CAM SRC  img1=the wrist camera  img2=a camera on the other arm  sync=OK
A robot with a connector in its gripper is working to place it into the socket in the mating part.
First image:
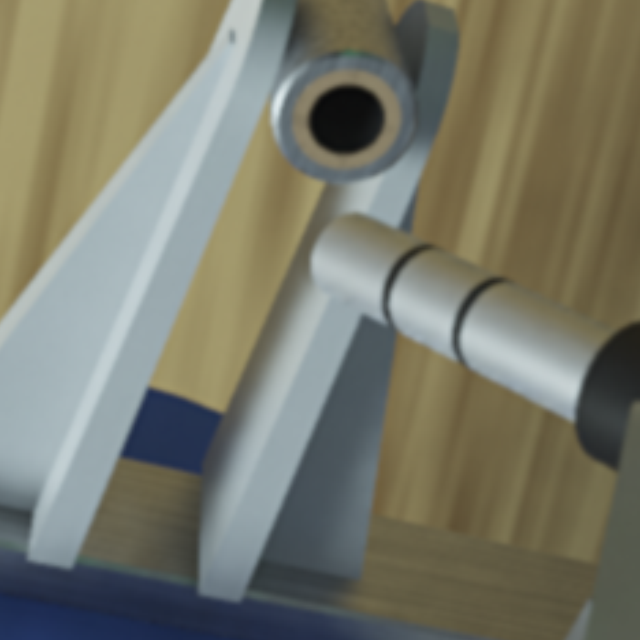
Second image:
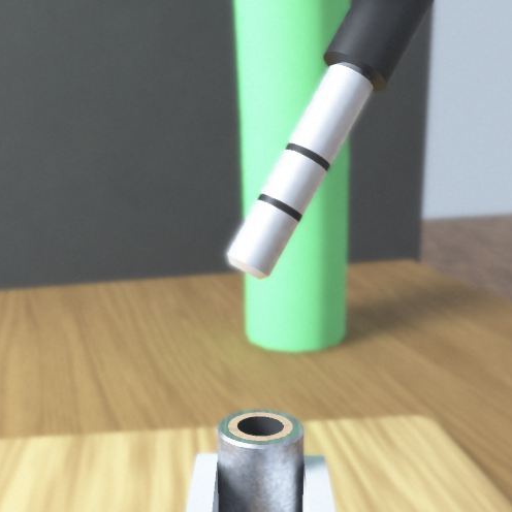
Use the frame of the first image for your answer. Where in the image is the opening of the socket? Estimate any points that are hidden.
(346, 119)

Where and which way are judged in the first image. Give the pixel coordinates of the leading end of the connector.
(339, 250)

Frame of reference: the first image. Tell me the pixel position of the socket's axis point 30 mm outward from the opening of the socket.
(383, 286)

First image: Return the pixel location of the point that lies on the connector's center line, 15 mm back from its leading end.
(472, 315)

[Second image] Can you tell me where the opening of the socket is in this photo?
(260, 426)

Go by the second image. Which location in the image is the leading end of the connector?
(244, 272)

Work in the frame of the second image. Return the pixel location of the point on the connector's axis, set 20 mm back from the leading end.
(318, 138)

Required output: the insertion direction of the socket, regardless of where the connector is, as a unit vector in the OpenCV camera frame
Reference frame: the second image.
[0.02, 0.97, 0.24]

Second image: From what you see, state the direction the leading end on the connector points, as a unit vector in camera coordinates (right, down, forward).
[-0.48, 0.88, 0.00]

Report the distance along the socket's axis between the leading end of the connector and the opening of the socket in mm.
22.6 mm

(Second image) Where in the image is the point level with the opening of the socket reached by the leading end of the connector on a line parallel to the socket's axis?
(245, 430)

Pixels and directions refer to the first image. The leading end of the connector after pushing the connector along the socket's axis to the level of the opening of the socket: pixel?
(317, 128)

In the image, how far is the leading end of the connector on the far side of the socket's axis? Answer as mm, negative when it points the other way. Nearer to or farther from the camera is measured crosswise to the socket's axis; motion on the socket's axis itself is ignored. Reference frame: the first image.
0.3

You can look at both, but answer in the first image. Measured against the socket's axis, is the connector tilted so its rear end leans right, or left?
Right

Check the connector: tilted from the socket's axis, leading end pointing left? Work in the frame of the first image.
Yes

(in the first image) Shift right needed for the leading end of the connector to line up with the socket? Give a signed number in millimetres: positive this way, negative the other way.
2.5

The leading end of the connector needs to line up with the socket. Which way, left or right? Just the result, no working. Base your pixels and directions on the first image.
Right

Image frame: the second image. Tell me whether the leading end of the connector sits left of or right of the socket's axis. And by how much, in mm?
2.1 mm left
